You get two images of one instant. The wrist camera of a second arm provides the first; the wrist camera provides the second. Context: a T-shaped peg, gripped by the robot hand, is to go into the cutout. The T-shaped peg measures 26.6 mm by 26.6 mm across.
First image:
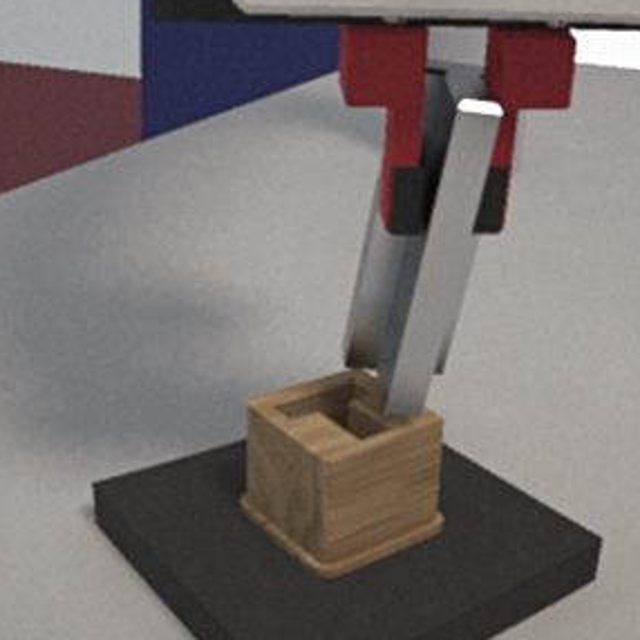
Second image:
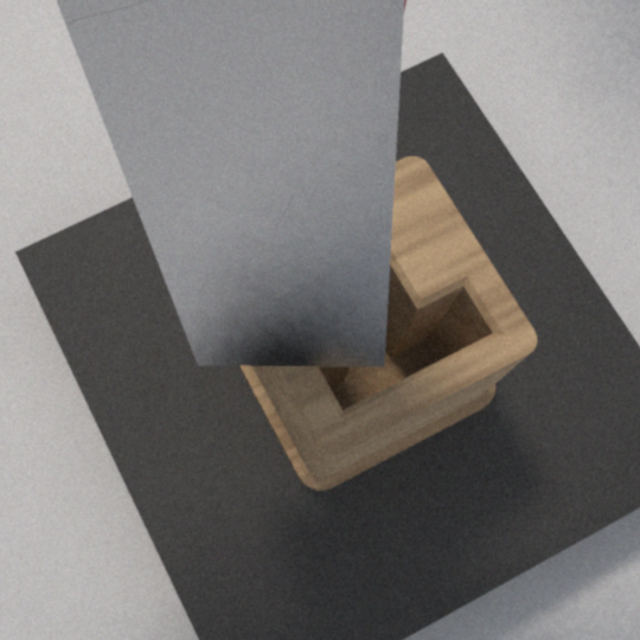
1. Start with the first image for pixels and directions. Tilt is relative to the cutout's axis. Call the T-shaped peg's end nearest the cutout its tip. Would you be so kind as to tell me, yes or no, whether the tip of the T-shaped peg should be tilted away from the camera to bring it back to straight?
No
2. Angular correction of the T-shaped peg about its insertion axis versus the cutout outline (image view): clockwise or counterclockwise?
counterclockwise
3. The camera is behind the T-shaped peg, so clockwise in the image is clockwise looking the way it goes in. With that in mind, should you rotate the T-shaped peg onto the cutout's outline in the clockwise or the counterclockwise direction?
Rotate it in the counterclockwise direction.
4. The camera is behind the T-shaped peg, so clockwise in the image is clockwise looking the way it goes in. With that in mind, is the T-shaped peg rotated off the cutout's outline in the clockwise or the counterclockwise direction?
It's rotated off in the clockwise direction.
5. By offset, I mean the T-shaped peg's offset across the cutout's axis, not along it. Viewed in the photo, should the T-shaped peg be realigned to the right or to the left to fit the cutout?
Left
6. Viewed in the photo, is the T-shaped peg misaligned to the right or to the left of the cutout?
Right
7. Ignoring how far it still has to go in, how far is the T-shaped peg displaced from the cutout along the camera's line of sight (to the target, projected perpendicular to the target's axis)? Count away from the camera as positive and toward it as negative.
+3.9 mm
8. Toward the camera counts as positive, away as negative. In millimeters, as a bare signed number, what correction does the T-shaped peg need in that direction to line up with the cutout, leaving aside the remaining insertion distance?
3.9
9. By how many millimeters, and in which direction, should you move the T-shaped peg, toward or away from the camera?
3.9 mm toward the camera
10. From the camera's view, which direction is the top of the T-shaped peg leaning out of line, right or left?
Right
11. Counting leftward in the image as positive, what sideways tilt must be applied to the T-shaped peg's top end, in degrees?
9°
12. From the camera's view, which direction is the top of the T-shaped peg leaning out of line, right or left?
Right
